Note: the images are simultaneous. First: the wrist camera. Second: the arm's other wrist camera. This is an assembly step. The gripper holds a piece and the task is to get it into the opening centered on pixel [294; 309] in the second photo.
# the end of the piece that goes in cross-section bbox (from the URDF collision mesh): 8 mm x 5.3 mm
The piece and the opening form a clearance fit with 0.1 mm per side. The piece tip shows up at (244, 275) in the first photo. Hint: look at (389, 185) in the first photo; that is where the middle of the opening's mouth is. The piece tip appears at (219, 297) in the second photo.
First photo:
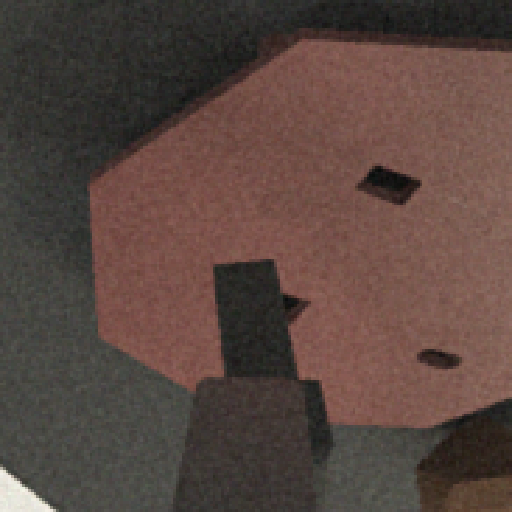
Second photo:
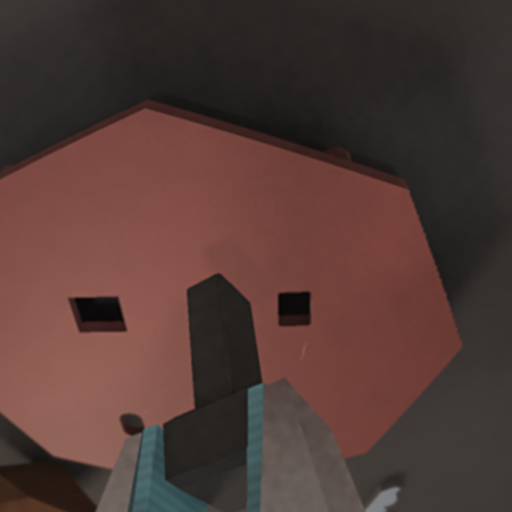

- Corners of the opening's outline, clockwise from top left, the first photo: (376, 163), (425, 182), (401, 206), (353, 188)
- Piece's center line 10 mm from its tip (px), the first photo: (254, 342)
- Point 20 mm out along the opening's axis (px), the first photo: (418, 308)
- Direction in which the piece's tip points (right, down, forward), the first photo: [-0.09, -0.57, 0.82]
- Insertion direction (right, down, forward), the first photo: [0.01, -0.63, 0.78]
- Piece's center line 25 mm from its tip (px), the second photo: (238, 471)
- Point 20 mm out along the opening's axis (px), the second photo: (301, 410)
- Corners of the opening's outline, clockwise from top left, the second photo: (277, 292), (312, 291), (311, 325), (278, 326)
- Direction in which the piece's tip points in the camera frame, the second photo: [-0.09, -0.71, 0.70]
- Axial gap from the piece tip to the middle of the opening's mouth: 14.3 mm
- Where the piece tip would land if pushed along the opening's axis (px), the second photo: (222, 227)
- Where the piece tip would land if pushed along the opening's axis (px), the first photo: (242, 192)
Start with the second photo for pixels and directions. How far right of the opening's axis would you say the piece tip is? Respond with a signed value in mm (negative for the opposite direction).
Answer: -10.9
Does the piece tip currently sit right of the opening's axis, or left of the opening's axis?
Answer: Left
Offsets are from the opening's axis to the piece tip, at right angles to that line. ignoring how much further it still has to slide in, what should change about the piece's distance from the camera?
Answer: make it farther
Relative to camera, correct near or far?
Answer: Far
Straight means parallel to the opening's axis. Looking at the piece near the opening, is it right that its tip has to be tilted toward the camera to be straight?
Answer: No
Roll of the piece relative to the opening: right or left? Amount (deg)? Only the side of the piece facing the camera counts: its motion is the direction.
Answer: Left, 29 degrees
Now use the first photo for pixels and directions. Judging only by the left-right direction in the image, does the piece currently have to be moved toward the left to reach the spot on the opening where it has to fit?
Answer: No
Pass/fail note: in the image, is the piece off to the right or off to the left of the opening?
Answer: Off to the left
